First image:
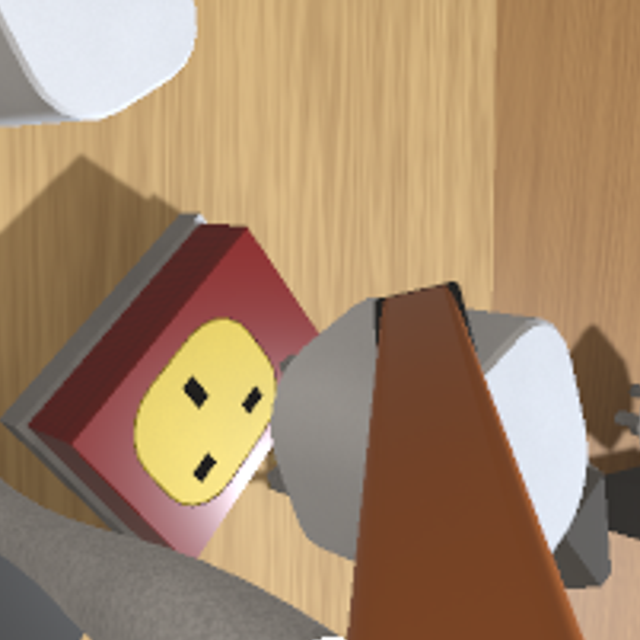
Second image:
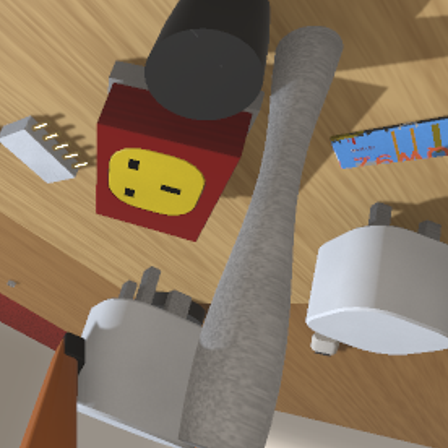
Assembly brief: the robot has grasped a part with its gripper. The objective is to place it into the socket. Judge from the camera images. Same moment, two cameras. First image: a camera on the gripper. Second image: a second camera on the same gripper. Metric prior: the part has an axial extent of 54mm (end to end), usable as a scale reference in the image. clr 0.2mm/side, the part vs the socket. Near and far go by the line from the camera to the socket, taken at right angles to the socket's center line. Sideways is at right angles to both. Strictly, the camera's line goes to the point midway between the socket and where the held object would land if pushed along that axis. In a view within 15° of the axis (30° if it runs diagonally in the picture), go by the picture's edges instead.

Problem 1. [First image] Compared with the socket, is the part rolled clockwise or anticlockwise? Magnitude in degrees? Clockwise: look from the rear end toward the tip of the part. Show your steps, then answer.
Across its tip, its midline runs from (283, 358) to (313, 448)
Matched to the socket, that would run from (273, 369) to (322, 436)
So it's rolled about 17° clockwise
Final answer: 17 deg clockwise
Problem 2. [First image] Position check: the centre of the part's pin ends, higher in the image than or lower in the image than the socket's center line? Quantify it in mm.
6.9 mm higher
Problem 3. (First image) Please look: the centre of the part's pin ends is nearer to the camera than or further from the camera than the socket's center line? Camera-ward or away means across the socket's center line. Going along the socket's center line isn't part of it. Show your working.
The first image: tip at (298, 404), socket at (210, 410)
The second image: tip at (163, 286), socket at (153, 185)
Let g be the gap along the axis, d the offset away from the first image's camera, and s the offset downward in the first image
s ≈ -6.9 mm
In the first image it looks 17.6 mm out along the axis: 0.67 g + 0.74 d + 0.02 s = 17.6
In the second image it looks 15.9 mm across the axis (right is positive): -0.87 d - 0.49 s = 15.9
Solving: g = 42.4 mm, d = -14.4 mm
Final answer: Nearer
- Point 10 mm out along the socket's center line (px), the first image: (236, 418)
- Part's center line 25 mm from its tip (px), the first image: (390, 428)
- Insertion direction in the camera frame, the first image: [-0.71, -0.03, 0.70]
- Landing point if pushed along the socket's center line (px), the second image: (190, 194)
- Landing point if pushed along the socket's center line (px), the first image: (177, 372)
